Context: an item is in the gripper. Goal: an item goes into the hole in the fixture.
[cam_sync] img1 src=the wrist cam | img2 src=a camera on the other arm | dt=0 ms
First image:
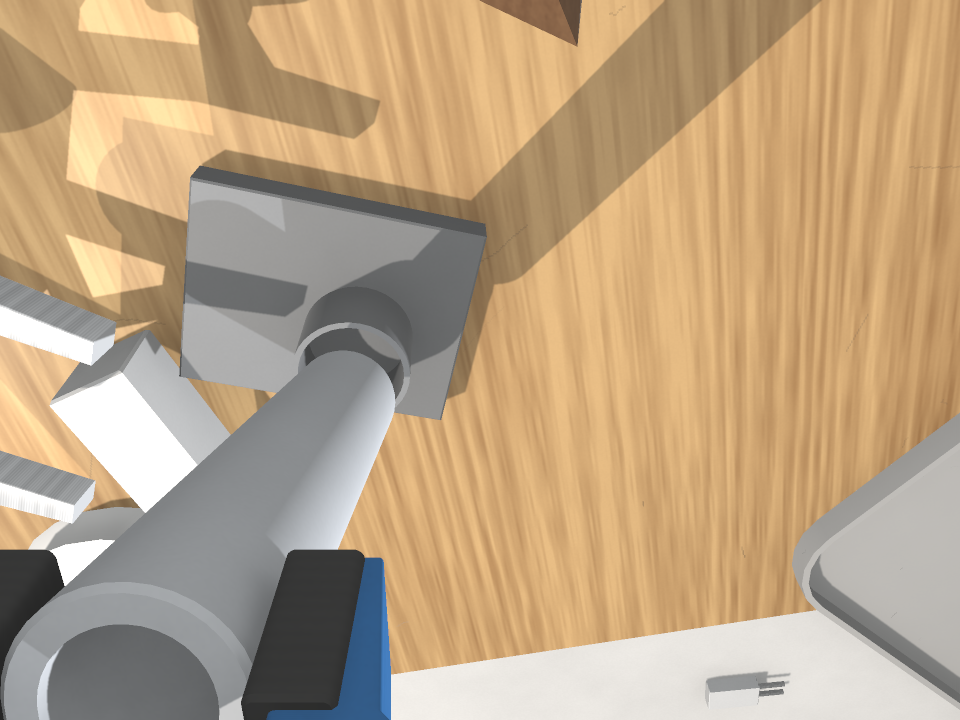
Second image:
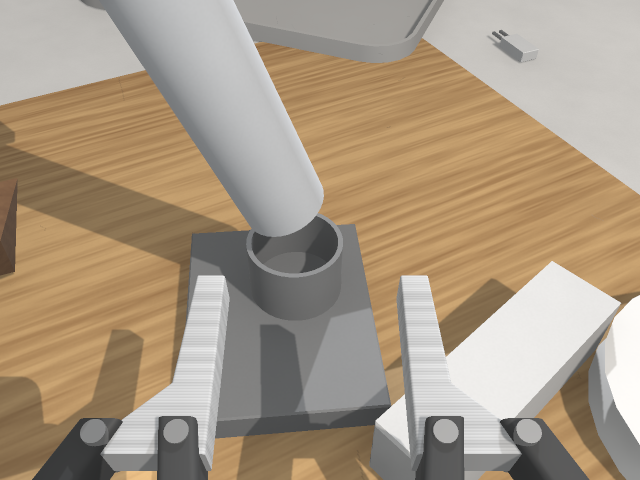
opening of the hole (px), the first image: x=351, y=374
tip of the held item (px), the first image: x=344, y=400
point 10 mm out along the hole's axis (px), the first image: x=347, y=394
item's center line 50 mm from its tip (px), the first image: x=302, y=460
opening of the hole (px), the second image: x=294, y=241
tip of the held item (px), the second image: x=284, y=202
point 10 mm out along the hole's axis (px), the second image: x=294, y=219
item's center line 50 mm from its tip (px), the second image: x=214, y=79
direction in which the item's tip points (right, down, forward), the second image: [0.31, 0.57, 0.76]
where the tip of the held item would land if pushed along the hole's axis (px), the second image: x=285, y=242
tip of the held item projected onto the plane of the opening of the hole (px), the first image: x=351, y=364
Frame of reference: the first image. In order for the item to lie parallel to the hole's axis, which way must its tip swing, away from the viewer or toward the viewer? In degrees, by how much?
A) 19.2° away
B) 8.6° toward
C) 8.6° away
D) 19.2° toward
D
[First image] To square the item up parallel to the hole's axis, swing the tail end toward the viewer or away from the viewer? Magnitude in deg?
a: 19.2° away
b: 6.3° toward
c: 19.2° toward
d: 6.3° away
a
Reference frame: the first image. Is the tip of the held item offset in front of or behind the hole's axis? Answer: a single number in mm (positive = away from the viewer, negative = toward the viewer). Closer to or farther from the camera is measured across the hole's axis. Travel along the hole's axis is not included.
-3
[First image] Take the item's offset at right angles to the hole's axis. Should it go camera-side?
No.
